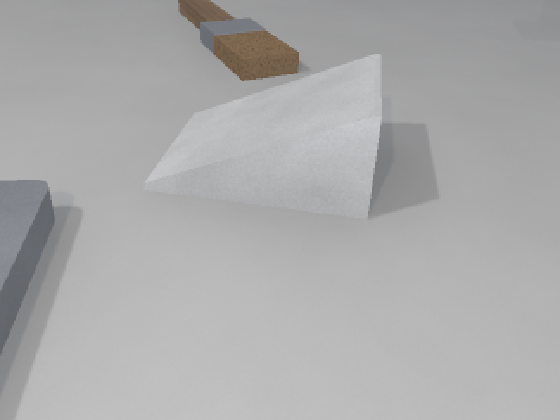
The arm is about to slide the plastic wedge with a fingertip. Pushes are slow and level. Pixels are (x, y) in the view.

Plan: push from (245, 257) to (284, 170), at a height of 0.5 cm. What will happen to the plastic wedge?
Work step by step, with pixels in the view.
In the view, it goes mostly up.
The center of mass is at (297, 135). Projected to the push's height, it's at (296, 153).
The push's line passes through the center of mass.
Pushing up, through the center of mass, slides it with almost no turn.
Answer: It slides along with almost no turn.
